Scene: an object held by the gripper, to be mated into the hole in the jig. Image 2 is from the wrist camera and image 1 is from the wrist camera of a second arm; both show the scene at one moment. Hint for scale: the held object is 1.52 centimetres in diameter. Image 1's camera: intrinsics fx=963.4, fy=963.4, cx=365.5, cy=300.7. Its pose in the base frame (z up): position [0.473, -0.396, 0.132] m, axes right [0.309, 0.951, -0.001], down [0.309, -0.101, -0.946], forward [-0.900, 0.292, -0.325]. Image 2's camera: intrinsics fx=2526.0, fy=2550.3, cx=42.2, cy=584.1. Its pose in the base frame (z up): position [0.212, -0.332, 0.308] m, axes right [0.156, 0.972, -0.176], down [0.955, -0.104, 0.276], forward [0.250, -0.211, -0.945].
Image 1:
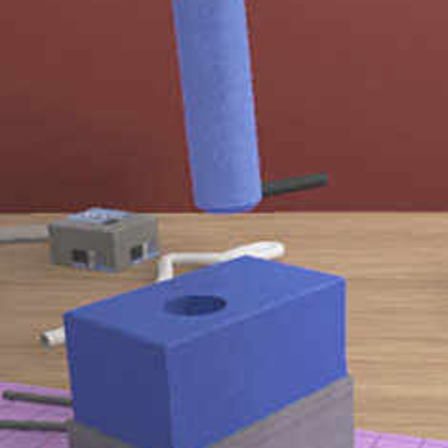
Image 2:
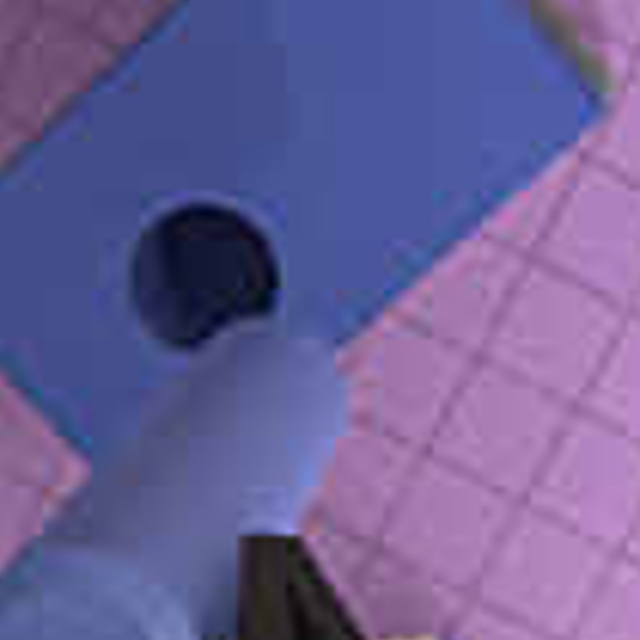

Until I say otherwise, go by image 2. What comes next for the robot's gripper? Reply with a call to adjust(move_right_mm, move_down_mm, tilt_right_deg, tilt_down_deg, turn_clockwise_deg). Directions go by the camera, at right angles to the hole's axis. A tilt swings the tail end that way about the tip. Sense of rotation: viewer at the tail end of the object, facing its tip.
adjust(-9.3, -6.1, 3, 0, 0)
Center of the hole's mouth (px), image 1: [194, 305]
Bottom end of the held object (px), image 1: [229, 208]
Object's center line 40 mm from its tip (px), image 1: [211, 28]
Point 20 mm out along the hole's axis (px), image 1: [190, 225]
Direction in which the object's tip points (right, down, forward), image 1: [0.05, 0.94, 0.33]
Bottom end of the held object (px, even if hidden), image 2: [270, 395]
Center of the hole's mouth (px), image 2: [202, 280]
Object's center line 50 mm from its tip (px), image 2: [175, 531]
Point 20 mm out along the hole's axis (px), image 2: [178, 315]
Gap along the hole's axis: 25.1 mm
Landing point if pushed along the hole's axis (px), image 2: [293, 343]
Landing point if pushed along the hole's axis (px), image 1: [234, 311]
